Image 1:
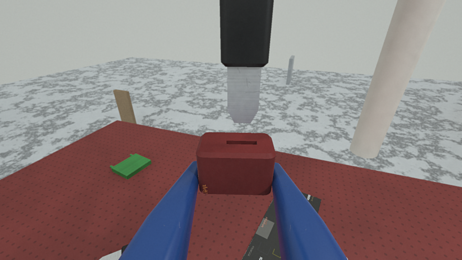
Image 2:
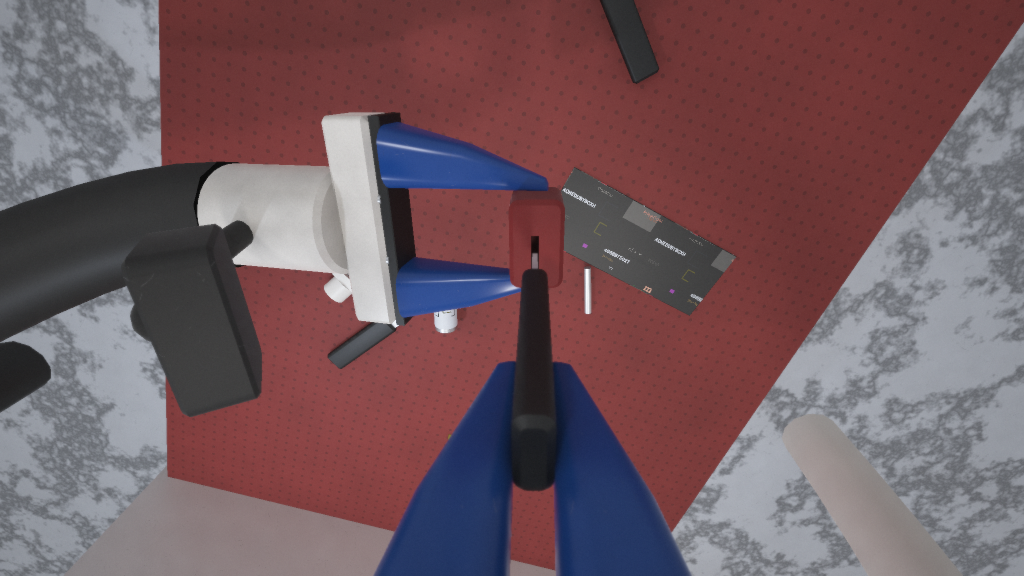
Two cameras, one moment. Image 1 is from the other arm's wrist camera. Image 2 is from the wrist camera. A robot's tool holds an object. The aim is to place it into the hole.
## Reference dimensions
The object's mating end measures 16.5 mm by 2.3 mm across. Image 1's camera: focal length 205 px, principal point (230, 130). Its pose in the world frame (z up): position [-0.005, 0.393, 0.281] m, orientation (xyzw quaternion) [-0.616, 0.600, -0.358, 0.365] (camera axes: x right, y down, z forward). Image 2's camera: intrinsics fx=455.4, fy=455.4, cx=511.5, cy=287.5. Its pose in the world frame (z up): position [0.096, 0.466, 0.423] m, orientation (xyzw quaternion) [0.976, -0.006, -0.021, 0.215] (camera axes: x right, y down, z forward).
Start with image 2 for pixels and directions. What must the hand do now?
It's lined up and straight, so push it straight in.
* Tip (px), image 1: (242, 122)
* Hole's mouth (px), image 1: (241, 142)
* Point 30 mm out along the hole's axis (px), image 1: (243, 93)
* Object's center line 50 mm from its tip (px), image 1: (245, 20)
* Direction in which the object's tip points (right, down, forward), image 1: [0.00, 0.87, 0.49]
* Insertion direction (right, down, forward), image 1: [0.00, 0.87, 0.49]
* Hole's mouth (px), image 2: (535, 253)
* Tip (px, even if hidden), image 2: (534, 264)
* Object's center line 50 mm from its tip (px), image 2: (534, 316)
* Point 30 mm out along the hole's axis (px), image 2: (534, 279)
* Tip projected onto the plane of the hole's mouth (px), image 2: (535, 253)
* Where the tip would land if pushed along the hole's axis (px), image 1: (241, 142)
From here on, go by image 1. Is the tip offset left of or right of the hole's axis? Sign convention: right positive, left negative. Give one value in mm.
0.0
